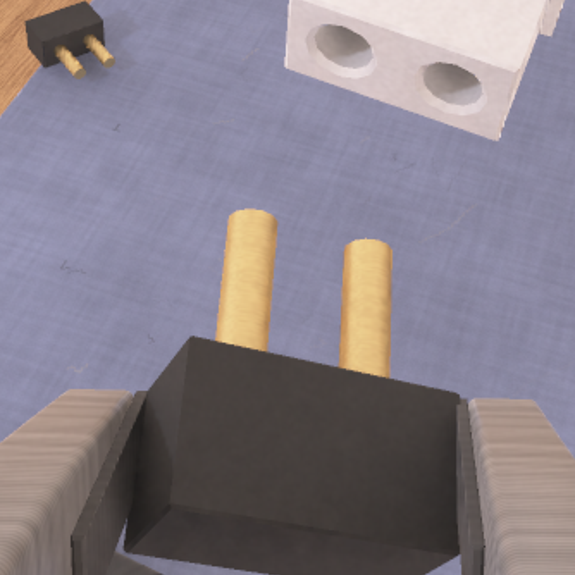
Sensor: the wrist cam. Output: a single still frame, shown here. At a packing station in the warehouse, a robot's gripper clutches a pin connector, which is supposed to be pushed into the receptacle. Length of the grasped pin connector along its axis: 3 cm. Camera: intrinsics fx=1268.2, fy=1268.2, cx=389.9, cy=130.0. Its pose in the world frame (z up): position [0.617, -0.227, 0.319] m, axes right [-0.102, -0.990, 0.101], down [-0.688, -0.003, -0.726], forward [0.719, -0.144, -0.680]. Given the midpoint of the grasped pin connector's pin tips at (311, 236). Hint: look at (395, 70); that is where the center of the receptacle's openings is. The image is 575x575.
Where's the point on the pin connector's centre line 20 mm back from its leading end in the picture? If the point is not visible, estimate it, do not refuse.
(299, 434)
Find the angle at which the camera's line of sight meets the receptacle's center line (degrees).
52°
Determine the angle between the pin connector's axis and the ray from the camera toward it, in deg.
60°
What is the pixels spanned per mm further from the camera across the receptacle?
6.0
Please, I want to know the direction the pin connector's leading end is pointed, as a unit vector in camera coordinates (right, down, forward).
[0.02, -0.82, 0.58]
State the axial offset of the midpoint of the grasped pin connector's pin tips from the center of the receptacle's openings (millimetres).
20 mm
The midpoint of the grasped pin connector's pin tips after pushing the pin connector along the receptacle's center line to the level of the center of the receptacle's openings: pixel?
(380, 87)
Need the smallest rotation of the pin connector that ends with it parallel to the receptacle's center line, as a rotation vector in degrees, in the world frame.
[4, 0, -18]
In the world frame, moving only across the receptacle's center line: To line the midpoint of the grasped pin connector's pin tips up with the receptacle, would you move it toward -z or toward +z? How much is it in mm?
+z, 3 mm
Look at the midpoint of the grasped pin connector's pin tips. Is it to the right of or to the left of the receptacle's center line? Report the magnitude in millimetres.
Left, 1 mm
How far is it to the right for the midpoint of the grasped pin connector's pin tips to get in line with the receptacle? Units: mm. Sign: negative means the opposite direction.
+1
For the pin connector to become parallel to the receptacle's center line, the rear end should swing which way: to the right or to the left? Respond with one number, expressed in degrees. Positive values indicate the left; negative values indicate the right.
+18
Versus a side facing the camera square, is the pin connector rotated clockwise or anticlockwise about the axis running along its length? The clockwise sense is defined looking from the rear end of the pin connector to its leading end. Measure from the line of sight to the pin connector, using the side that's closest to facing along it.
Clockwise
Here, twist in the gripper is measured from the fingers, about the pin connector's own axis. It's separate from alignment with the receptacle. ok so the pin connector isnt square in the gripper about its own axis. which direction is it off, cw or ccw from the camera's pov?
cw
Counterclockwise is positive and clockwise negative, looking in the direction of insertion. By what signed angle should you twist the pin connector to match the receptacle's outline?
+19°
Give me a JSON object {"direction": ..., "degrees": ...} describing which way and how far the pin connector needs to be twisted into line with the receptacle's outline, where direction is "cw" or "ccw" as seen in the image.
{"direction": "ccw", "degrees": 19}
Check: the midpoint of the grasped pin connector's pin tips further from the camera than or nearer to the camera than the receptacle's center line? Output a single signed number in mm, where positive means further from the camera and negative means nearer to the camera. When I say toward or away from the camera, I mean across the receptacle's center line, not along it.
+4
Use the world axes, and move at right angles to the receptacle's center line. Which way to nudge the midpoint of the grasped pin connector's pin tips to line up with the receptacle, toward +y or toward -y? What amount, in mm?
-y, 1 mm
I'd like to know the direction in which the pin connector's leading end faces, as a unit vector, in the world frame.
[0.97, -0.10, 0.20]
